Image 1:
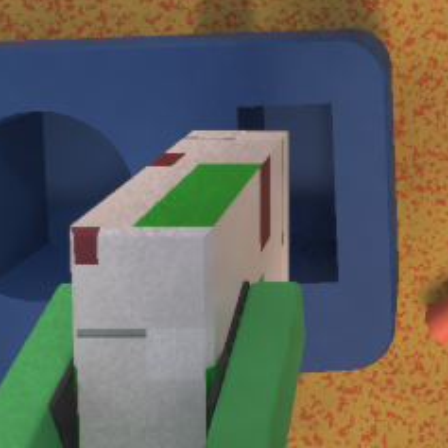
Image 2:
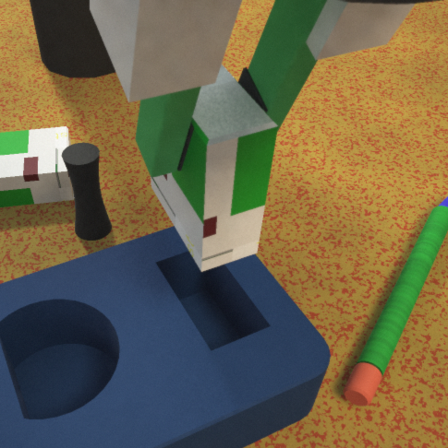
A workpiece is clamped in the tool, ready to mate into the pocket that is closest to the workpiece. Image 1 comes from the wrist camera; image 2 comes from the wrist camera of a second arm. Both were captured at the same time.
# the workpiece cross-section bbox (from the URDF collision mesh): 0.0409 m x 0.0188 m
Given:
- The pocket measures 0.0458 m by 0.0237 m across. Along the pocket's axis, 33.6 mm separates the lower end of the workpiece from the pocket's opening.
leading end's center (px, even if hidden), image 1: (243, 228)
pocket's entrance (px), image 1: (288, 195)
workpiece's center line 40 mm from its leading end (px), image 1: (165, 343)
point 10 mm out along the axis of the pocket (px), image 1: (280, 208)
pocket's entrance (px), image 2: (210, 292)
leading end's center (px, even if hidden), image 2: (201, 220)
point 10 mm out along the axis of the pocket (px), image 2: (211, 274)
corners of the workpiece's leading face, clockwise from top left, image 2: (155, 190), (199, 176), (252, 253), (202, 270)
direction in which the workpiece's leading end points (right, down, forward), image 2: [0.01, 0.62, 0.78]
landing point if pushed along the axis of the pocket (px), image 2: (198, 287)
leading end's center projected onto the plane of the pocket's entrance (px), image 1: (277, 179)
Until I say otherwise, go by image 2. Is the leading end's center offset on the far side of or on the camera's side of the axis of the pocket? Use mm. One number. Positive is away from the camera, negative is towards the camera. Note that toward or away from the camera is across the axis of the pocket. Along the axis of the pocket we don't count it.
2.3
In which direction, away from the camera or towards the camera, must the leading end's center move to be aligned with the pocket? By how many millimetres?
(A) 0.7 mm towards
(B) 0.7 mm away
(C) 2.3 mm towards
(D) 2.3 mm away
C
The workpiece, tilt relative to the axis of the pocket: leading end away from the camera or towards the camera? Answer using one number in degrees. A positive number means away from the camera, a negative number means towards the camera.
3
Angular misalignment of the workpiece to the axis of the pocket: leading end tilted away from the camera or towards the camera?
away
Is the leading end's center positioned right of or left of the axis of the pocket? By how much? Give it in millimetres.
left, 4.3 mm
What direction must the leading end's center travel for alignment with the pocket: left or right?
right
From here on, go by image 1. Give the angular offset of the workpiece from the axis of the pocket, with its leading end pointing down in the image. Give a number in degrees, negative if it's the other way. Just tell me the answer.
-3
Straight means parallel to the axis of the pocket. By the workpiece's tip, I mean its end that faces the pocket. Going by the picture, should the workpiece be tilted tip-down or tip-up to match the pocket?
tip-down
